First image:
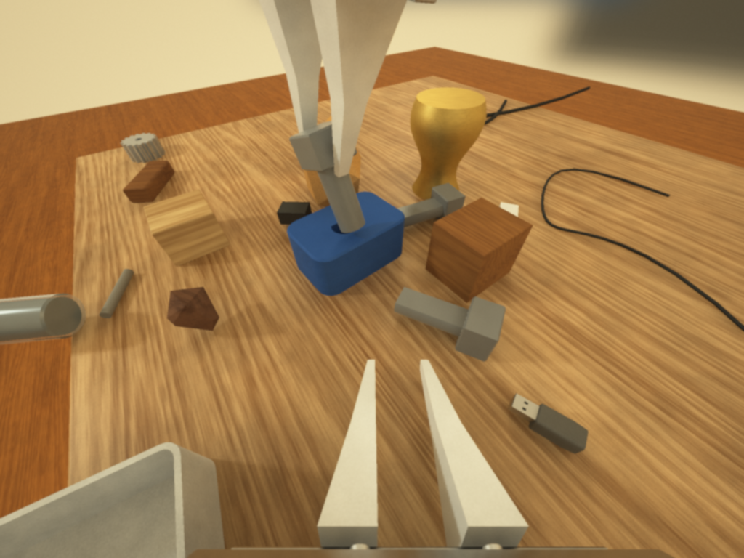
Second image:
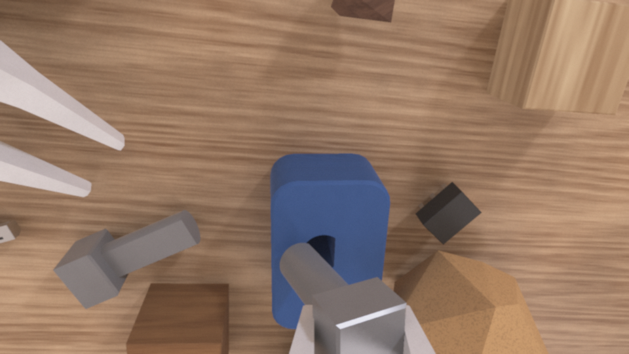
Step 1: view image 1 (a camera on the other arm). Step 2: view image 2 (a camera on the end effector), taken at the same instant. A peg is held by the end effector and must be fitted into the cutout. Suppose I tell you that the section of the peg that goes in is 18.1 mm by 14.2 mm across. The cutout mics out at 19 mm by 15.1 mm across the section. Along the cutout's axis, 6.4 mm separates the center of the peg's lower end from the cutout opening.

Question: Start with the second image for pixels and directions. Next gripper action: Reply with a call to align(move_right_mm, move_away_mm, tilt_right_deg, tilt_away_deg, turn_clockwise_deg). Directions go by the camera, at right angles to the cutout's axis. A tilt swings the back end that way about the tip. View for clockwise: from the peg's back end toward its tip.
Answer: align(11.1, 1.8, -19, 2, 2)
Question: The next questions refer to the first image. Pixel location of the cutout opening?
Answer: [344, 225]
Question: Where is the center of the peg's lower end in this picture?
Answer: [352, 225]
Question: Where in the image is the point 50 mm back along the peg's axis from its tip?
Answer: [325, 150]
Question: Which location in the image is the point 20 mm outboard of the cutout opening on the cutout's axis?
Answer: [341, 201]
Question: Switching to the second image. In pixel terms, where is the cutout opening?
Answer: [322, 253]
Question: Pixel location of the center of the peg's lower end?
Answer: [299, 261]
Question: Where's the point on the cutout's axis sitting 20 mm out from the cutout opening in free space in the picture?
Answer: [328, 279]
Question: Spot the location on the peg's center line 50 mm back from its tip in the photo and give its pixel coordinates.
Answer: [354, 326]
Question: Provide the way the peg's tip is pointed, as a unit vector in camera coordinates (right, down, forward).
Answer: [-0.41, -0.28, 0.87]
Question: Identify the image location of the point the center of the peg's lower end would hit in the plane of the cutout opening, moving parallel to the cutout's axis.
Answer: [298, 253]
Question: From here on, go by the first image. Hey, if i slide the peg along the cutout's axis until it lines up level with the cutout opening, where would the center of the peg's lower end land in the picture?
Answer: [353, 233]
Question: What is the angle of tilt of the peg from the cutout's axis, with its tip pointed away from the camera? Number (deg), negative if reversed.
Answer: -13
